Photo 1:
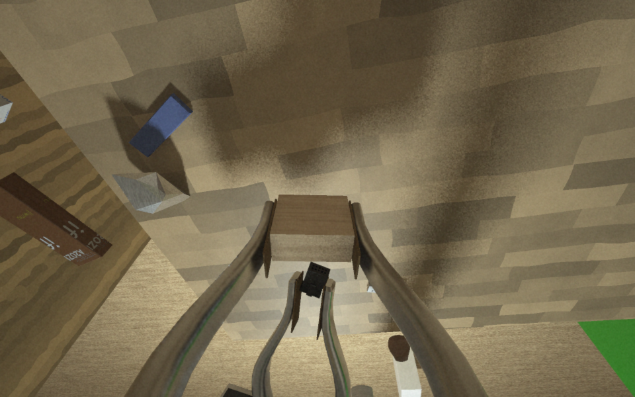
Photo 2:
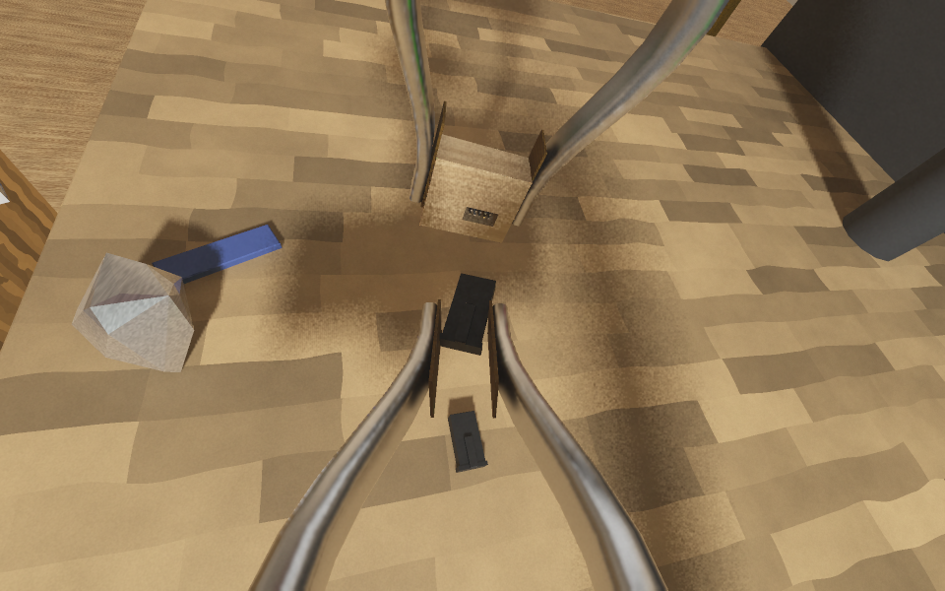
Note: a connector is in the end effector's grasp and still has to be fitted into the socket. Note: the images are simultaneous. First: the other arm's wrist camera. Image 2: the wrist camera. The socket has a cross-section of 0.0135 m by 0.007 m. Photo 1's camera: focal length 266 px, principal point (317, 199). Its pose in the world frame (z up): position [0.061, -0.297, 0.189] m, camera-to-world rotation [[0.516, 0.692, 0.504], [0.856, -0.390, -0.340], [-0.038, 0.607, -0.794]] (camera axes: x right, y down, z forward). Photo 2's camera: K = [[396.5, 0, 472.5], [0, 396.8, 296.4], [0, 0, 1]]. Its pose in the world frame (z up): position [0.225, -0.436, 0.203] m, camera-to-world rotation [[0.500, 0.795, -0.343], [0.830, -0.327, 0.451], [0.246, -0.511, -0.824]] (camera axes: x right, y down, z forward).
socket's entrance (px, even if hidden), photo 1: (321, 232)
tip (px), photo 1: (319, 269)
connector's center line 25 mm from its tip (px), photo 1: (311, 289)
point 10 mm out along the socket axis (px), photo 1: (320, 246)
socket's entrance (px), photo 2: (480, 216)
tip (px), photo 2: (478, 281)
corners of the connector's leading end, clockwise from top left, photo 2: (460, 272), (496, 280), (495, 289), (461, 282)
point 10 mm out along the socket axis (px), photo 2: (480, 234)
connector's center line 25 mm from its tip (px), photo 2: (460, 343)
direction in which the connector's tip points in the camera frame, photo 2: [0.24, -0.85, 0.47]
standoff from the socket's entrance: 31 mm
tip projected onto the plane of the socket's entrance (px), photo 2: (477, 222)
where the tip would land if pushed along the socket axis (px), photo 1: (321, 228)

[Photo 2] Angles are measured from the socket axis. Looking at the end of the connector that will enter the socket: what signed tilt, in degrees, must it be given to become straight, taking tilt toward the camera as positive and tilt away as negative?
-8°

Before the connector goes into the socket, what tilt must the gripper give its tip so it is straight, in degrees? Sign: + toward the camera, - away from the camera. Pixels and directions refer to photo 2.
-8°

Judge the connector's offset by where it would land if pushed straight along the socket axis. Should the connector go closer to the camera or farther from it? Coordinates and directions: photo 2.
Closer

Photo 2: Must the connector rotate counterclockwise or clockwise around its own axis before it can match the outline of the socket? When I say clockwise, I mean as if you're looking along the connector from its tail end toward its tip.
clockwise

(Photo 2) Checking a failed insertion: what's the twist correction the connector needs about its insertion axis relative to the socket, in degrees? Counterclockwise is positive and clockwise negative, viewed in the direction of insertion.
-15°

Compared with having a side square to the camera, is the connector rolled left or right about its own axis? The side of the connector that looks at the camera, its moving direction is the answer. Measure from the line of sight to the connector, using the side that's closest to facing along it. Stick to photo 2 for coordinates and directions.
left

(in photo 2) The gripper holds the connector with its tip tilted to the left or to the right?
The tip is tilted to the right.

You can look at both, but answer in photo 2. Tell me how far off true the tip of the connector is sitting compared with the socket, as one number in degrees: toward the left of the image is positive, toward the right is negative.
-14°

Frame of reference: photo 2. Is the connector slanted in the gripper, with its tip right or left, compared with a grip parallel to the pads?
right
